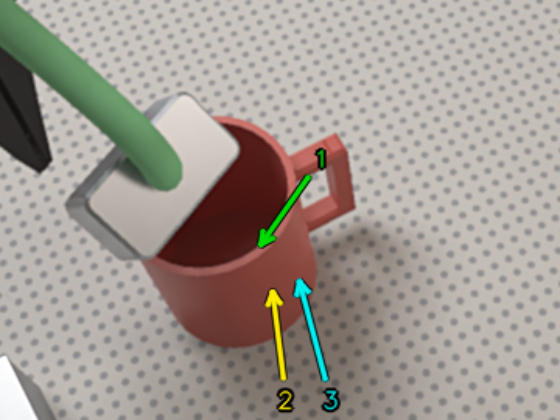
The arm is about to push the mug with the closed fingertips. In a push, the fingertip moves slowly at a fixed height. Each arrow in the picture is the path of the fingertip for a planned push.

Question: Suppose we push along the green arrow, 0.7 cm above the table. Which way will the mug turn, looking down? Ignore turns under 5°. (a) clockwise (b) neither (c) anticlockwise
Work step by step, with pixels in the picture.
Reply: The push goes from [308, 177] to [260, 244].
In the picture, it goes mostly down.
The center of mass is at [238, 237]. Projected to the push's height, it's at [248, 264].
The push's line passes through the center of mass.
Pushing down, through the center of mass, slides it with almost no turn.
Answer: b
